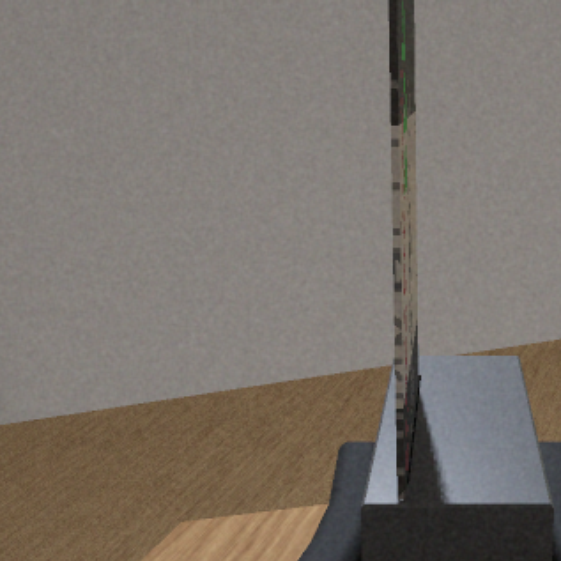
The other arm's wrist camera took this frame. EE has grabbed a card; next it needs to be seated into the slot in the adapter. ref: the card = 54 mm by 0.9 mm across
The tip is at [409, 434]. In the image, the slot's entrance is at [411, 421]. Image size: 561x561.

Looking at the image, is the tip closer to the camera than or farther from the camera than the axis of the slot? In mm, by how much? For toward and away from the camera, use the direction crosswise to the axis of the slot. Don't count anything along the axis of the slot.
closer, 6.7 mm
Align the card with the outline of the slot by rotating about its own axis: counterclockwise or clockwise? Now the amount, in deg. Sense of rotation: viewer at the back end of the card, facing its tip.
0°
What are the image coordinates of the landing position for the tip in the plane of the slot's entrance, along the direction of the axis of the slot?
[409, 435]
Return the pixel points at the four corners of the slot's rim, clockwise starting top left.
[412, 376], [421, 376], [409, 481], [397, 481]
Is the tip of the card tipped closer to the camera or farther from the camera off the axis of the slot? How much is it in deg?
0°
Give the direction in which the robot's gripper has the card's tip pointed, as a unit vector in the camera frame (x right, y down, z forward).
[0.00, 0.95, 0.30]
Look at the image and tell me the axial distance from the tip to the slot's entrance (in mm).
0.1 mm
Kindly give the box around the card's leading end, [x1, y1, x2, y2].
[397, 387, 418, 497]
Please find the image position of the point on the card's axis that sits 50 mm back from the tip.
[404, 69]
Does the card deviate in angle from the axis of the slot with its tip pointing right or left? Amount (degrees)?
0°
